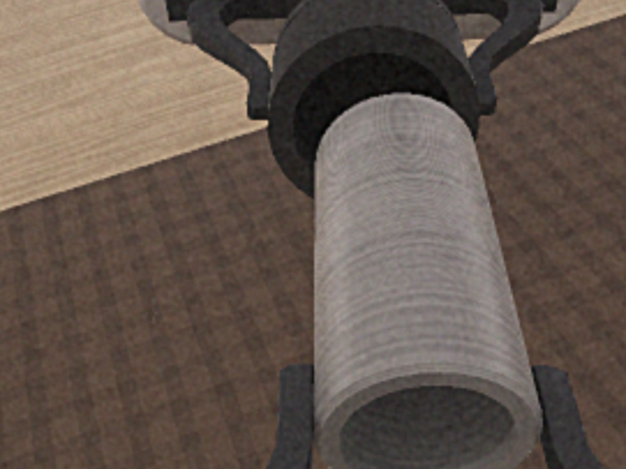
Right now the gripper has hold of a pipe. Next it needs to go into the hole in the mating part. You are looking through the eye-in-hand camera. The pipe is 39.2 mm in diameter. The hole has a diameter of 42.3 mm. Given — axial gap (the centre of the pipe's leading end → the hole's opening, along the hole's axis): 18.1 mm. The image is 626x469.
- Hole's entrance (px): [372, 128]
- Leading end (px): [395, 165]
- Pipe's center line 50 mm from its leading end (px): [411, 310]
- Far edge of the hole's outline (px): [380, 193]
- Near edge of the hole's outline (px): [364, 53]
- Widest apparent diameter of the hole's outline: 161 px
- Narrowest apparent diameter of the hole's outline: 139 px
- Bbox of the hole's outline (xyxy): [293, 53, 453, 193]
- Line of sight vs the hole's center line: 32°
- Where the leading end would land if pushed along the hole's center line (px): [390, 125]
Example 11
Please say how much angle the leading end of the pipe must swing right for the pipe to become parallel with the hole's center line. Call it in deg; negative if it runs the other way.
0
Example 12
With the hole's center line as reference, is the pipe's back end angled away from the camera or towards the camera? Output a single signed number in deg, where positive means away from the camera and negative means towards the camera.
0
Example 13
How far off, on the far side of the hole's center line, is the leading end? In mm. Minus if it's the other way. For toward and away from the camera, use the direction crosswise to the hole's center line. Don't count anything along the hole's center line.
-0.2
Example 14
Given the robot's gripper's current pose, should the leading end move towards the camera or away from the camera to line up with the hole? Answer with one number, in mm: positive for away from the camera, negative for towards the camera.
0.2
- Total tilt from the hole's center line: 0°
